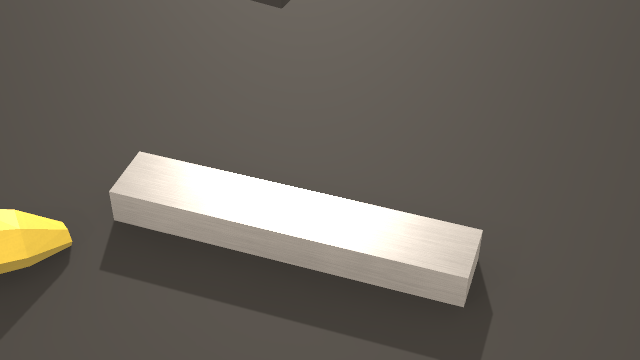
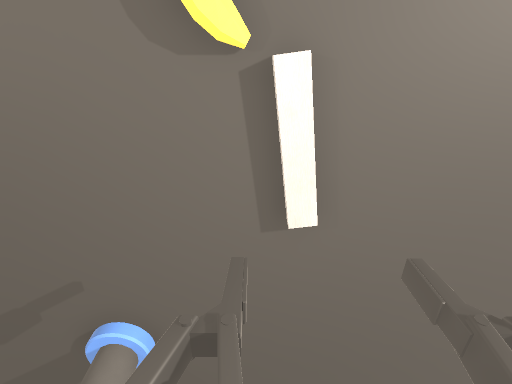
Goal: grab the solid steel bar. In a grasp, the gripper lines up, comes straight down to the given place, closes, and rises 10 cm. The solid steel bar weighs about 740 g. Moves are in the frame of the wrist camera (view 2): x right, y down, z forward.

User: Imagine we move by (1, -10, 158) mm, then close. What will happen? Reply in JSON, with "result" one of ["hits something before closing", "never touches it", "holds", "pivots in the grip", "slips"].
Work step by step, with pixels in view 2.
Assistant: Open fingertips: (252, 218) and (326, 219)
Their height above the table: 11 mm
Way in: clear.
The fingers overlap it by 7 mm from their tips.
Width at the pads: 31 mm
Once gripped, the pads press on it head-on.
Weight: about 740 g
Center of mass: (297, 149), 78 mm horizontally from the middle of where it's gripped
That's more twist than the pads can resist.
Answer: {"result": "pivots in the grip"}
